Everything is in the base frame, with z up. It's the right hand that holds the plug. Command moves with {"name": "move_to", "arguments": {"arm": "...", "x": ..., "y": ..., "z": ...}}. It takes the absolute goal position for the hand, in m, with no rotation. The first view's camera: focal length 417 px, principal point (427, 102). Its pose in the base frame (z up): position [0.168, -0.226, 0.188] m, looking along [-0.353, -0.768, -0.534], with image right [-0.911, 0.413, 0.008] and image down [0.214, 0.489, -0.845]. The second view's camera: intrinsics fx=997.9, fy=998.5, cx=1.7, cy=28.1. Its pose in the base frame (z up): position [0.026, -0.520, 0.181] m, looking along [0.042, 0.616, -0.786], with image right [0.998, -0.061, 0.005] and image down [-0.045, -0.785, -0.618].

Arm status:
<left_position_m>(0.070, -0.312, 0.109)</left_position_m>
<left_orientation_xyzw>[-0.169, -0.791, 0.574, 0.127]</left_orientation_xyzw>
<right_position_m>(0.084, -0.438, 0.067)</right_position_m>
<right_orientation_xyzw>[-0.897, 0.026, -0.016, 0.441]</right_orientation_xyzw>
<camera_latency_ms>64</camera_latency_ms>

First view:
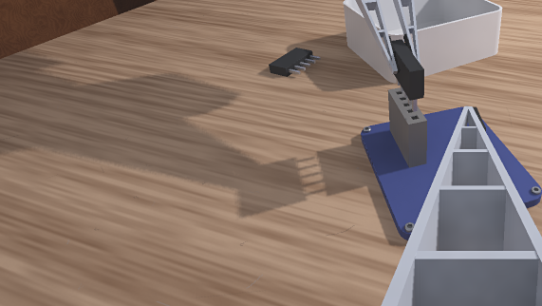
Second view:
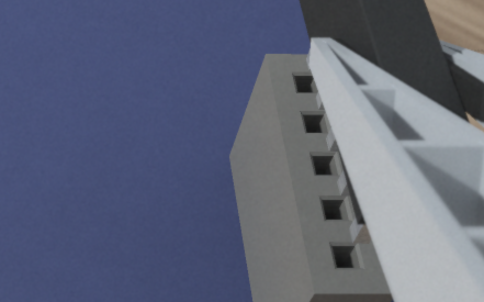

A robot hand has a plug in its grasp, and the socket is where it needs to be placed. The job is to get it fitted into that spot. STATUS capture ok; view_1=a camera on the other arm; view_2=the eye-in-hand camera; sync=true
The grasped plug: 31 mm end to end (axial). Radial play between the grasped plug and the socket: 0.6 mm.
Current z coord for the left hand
0.109 m
